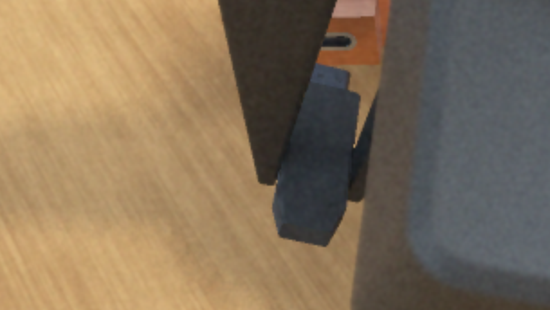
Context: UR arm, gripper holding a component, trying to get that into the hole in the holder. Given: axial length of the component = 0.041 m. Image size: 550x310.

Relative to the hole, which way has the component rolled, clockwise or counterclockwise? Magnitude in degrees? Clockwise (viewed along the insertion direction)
clockwise, 19 deg

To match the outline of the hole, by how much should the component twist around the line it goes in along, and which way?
Anticlockwise, 19°.

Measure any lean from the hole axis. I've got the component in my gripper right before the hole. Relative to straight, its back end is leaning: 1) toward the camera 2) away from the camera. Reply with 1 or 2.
2

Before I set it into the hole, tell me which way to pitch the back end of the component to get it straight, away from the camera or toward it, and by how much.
Toward the camera by 2°

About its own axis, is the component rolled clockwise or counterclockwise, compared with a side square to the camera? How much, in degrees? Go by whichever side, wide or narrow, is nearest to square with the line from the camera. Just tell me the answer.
clockwise, 7 deg
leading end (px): x=330, y=70
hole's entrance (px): x=330, y=41
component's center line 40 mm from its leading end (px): x=305, y=232
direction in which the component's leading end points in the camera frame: [0.04, -0.69, 0.72]
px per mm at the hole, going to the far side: 3.6
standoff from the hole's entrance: 7.6 mm
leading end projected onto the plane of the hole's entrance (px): x=334, y=44
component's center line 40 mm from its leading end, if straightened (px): x=307, y=226
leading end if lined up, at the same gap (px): x=326, y=67
